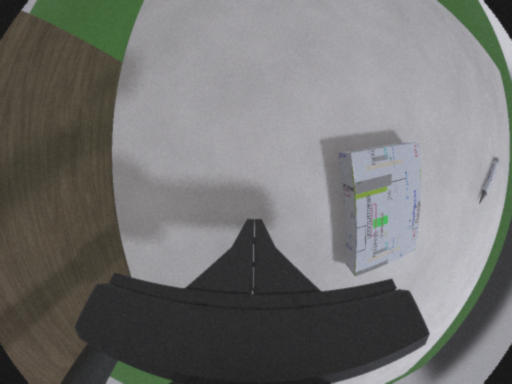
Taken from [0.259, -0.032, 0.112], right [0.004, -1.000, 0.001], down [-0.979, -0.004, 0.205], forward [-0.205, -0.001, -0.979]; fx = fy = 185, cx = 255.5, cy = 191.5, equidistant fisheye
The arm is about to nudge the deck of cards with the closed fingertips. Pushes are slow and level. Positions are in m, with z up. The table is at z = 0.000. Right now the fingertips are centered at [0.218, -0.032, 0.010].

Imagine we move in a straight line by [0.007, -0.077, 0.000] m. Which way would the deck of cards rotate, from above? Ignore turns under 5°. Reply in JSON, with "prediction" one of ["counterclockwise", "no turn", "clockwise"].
{"prediction": "no turn"}
